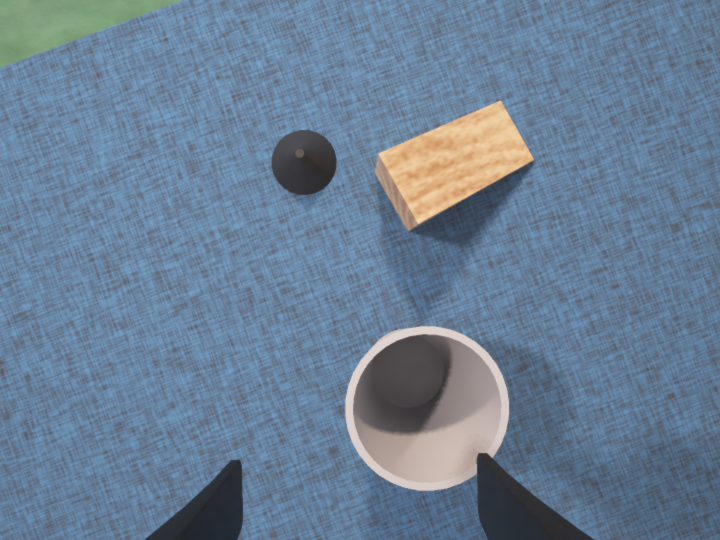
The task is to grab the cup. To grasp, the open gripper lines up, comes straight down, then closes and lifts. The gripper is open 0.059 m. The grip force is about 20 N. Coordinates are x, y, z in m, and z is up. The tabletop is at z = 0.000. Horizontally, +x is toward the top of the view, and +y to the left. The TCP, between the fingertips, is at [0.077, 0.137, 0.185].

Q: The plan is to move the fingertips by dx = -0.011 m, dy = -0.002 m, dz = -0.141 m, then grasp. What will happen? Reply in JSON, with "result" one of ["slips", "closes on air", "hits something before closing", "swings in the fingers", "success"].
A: {"result": "success"}

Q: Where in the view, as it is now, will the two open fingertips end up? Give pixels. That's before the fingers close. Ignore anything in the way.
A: [305, 395] and [415, 392]

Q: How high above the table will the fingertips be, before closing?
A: 0.045 m

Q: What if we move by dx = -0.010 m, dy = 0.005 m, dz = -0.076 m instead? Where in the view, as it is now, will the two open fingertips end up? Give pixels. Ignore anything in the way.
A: [273, 432] and [418, 428]

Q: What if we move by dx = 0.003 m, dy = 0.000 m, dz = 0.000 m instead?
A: [242, 480] and [477, 473]
